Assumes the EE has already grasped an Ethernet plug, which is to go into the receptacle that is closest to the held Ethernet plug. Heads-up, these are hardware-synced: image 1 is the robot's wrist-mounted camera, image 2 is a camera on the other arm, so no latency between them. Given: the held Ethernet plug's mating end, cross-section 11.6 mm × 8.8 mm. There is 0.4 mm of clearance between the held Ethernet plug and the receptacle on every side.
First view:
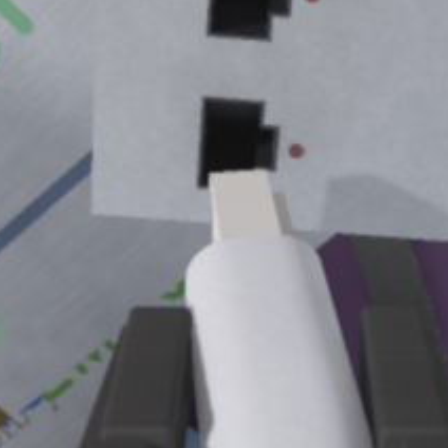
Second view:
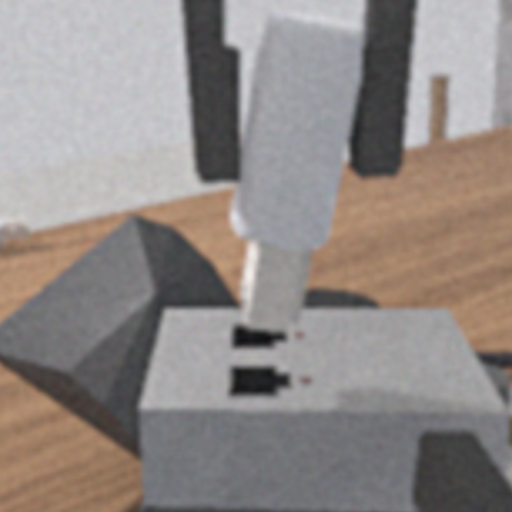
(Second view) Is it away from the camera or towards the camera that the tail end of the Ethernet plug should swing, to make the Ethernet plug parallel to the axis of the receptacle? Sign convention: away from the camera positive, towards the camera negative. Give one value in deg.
+8

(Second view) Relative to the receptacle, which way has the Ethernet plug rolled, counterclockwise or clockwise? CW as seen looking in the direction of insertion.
counterclockwise

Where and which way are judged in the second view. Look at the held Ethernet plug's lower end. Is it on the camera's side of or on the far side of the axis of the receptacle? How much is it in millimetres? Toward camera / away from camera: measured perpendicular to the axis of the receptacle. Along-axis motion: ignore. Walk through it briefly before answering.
The second view: leading end at (263, 313), receptacle at (253, 380)
The first view: leading end at (237, 210), receptacle at (230, 145)
Let g be the gap along the axis, d the offset away from the second view's camera, and s the offset to the right in the second view
s ≈ 1.7 mm
In the second view it looks 10.9 mm out along the axis: 0.92 g + 0.4 d = 10.9
In the first view it looks 7.8 mm out along the axis: 0.4 g - 0.92 d - 0.02 s = 7.8
Solving: g = 13.1 mm, d = -2.8 mm
=> 2.8 mm to the camera's side

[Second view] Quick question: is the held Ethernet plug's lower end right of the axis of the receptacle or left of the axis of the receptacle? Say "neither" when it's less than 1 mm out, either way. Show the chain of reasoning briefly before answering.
Leading end at (263, 313), receptacle at (253, 380)
Gap along the axis ≈ 13.1 mm
Pushed straight in, it lands at (263, 387)
Its miss has a component of 10.1 px right
Scale that way ≈ 6.03 px/mm
Offset = 10.1 / 6.03 = 1.7 mm
=> right

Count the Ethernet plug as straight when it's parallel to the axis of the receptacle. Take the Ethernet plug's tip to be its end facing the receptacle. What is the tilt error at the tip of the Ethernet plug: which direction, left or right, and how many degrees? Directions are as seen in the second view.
Left, 9°

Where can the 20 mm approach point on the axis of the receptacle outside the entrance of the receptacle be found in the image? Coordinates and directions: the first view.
(223, 215)

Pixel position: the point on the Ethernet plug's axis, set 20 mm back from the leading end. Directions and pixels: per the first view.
(259, 320)

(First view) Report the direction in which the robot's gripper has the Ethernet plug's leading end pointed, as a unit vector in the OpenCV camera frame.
[-0.14, -0.49, 0.86]

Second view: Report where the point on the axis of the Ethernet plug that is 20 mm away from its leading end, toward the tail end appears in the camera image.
(283, 199)

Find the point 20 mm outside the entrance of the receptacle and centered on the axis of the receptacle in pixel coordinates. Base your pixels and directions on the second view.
(252, 268)

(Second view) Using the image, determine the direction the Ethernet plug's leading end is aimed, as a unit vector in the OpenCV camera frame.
[-0.09, 0.91, 0.41]

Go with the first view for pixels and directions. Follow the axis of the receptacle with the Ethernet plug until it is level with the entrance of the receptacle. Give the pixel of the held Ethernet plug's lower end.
(241, 165)

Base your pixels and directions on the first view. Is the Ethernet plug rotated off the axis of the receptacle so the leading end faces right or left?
left
